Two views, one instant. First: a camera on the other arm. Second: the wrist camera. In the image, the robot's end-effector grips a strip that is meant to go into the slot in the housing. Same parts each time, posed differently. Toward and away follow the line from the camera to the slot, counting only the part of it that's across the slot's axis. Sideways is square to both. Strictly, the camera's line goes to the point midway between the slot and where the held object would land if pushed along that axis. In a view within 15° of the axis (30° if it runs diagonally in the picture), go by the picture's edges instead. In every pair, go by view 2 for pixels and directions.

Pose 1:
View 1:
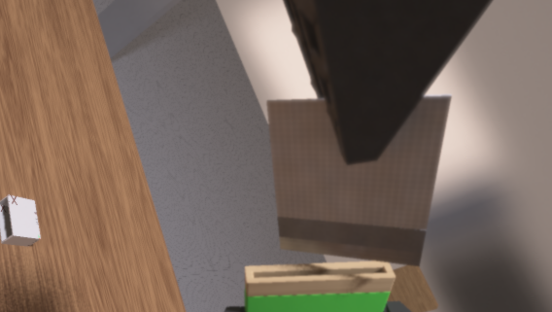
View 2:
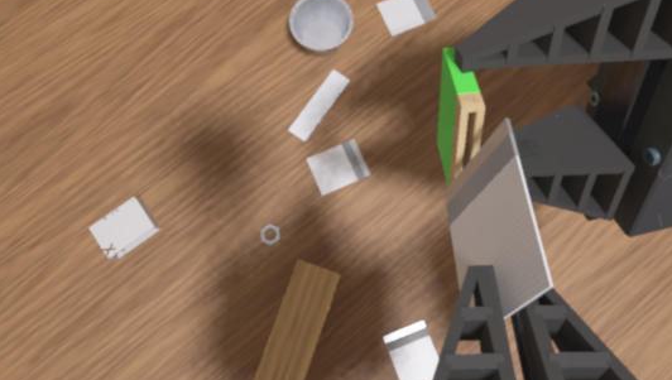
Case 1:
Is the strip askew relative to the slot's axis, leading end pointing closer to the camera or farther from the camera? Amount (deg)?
closer, 6 deg

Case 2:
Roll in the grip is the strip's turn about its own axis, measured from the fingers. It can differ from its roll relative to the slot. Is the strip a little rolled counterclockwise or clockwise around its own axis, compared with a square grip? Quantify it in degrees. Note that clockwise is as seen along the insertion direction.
clockwise, 22 deg

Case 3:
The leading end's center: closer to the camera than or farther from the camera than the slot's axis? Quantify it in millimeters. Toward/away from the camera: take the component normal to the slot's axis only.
closer, 5.2 mm
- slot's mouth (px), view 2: x=467, y=159

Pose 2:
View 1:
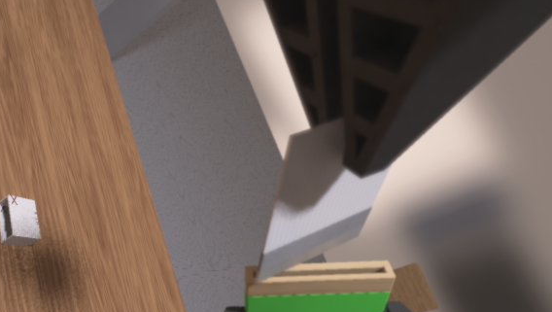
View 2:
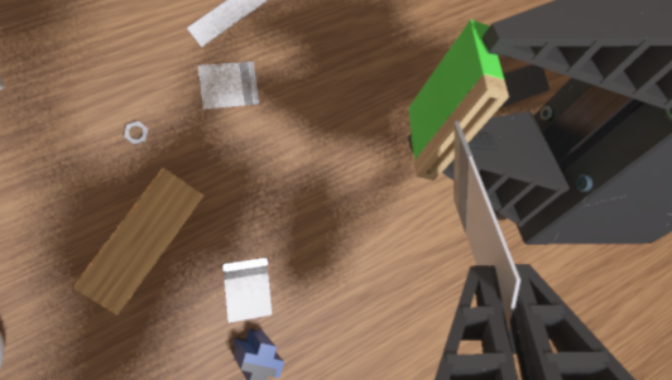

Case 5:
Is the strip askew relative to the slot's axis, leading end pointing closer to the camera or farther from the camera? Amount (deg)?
farther, 1 deg

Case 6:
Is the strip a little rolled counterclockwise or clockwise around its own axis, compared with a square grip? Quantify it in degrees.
counterclockwise, 4 deg

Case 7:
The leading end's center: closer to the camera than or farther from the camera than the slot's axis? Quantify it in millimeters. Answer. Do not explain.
farther, 2.2 mm
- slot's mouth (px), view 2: x=458, y=140

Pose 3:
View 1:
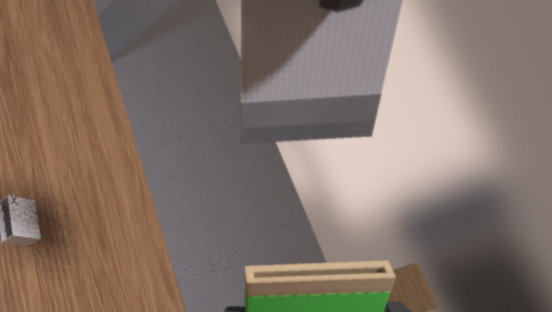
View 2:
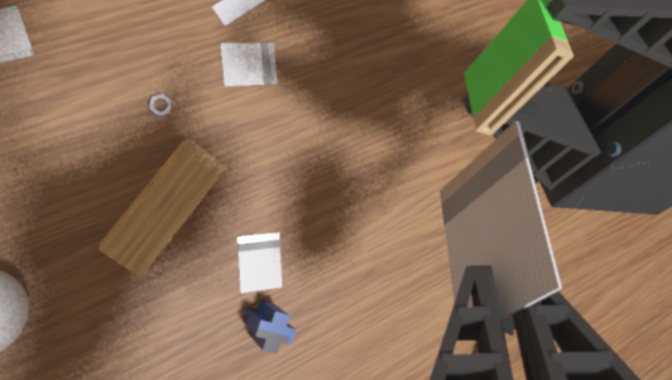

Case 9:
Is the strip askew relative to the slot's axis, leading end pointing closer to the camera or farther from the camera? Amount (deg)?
farther, 1 deg

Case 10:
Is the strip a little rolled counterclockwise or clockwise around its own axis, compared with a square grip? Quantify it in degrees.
clockwise, 29 deg

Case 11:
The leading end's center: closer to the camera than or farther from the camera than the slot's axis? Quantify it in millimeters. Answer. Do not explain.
closer, 11.0 mm
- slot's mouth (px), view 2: x=521, y=96

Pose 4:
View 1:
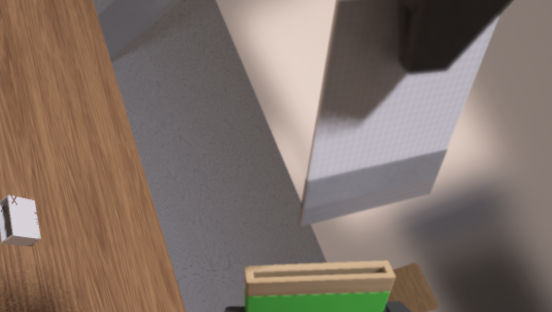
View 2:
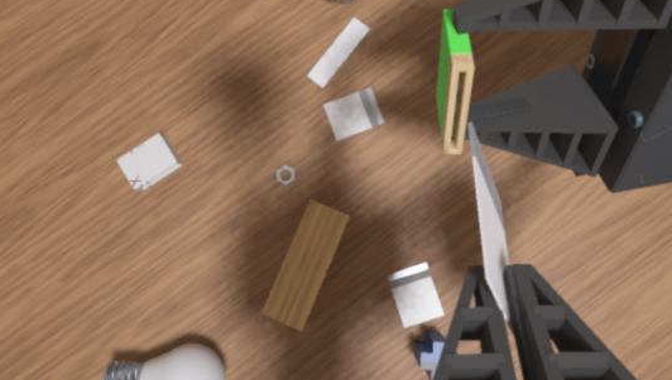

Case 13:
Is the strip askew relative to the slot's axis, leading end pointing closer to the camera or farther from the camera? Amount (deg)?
farther, 3 deg

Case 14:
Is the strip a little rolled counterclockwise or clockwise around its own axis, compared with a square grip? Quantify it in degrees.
counterclockwise, 19 deg

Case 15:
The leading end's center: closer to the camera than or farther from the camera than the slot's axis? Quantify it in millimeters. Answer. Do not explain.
closer, 4.8 mm
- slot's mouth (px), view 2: x=457, y=114

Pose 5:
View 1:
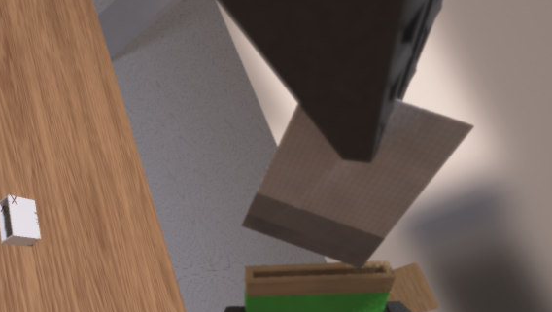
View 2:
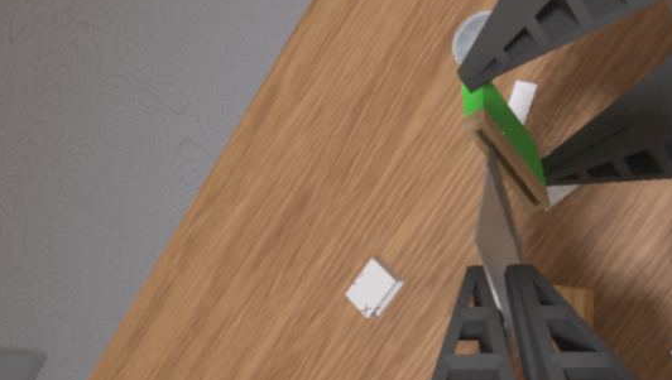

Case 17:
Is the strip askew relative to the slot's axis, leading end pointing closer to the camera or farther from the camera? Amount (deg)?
farther, 18 deg

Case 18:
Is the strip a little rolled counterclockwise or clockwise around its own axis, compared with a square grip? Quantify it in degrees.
counterclockwise, 18 deg

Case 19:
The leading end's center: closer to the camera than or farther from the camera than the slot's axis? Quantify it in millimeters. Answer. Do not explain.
farther, 4.8 mm
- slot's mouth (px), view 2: x=509, y=170

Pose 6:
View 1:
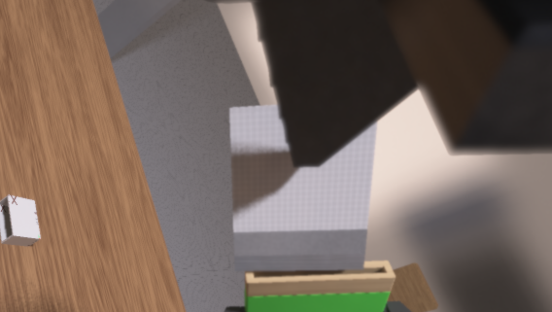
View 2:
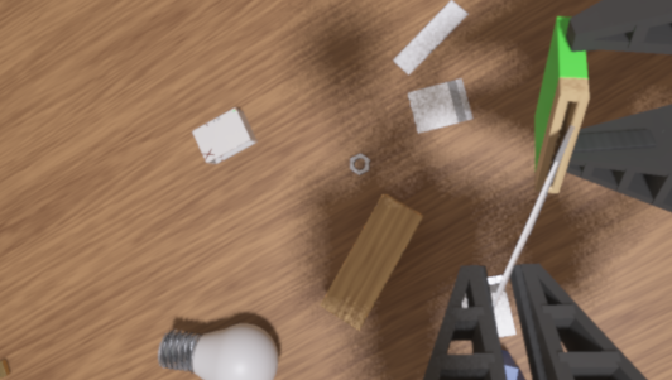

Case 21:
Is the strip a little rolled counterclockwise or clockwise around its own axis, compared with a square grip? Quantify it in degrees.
counterclockwise, 1 deg

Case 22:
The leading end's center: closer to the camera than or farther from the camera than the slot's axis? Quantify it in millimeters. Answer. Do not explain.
farther, 4.7 mm
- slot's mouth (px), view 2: x=559, y=149
